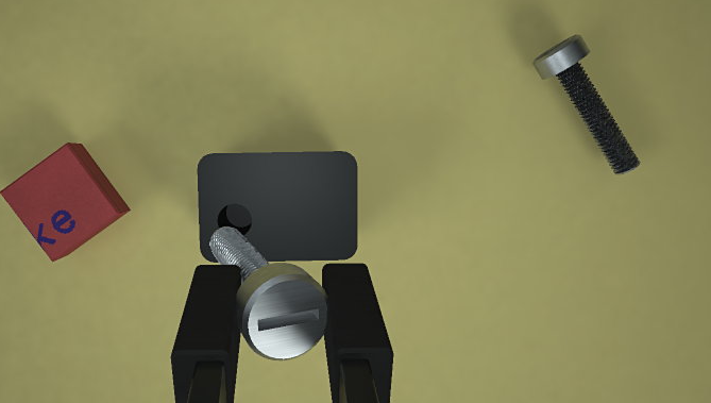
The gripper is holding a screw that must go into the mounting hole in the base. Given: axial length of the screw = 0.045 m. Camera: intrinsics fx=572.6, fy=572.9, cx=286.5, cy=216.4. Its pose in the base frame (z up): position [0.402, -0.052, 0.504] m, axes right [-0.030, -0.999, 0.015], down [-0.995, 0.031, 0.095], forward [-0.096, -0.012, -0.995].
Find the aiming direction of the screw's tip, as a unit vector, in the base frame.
[0.16, 0.31, -0.94]
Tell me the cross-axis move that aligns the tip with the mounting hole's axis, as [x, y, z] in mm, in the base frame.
[2.3, -0.1, 0.0]
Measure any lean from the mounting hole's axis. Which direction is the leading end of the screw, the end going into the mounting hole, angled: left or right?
left
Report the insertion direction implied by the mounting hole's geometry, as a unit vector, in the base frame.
[0.00, 0.00, -1.00]
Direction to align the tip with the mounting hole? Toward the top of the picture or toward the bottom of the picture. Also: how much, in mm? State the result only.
Up, 2 mm
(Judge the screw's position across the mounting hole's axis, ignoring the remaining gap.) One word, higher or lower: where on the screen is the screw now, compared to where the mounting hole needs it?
lower
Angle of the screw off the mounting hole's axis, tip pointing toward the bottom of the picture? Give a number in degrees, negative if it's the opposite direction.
-9
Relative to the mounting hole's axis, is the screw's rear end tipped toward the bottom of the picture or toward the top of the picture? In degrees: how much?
Down, 9 degrees
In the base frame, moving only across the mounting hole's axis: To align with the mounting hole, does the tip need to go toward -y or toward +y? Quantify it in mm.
0 mm
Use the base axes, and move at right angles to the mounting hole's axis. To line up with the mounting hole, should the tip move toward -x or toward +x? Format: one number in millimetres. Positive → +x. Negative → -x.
2
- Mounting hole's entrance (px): (234, 220)
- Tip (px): (225, 242)
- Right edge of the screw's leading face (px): (241, 240)
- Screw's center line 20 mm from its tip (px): (248, 270)
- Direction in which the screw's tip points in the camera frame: [-0.32, -0.24, 0.91]
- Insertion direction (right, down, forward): [-0.01, -0.10, 1.00]
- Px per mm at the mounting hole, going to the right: 3.6
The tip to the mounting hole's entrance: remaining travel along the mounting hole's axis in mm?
Hard to tell from nearly end-on: about 21 to 38 mm. A side view would settle it.
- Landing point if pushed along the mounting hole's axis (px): (234, 229)
